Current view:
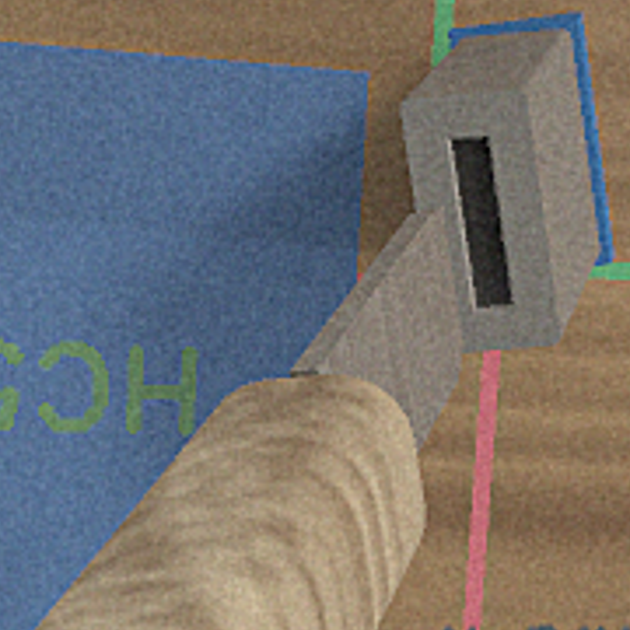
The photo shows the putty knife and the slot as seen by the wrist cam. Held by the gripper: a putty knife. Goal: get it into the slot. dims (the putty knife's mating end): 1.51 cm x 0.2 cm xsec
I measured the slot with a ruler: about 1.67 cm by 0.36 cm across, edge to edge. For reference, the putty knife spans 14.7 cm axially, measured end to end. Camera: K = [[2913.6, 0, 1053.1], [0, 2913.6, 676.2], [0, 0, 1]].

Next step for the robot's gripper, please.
It's lined up and straight, so guide it straight in.
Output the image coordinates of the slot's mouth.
(481, 224)
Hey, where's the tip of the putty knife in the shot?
(447, 277)
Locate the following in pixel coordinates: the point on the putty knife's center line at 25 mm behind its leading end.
(402, 347)
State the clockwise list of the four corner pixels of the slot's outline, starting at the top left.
(450, 140), (487, 137), (512, 305), (476, 309)
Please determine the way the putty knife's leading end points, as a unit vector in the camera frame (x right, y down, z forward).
[-0.05, -0.36, 0.93]
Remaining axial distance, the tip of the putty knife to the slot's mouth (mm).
Hard to tell from nearly end-on: probably 8 to 38 mm. A side view would help.
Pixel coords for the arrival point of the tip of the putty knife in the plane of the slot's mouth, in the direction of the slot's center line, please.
(482, 224)
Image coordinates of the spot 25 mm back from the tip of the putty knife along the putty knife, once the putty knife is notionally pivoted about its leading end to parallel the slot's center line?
(402, 347)
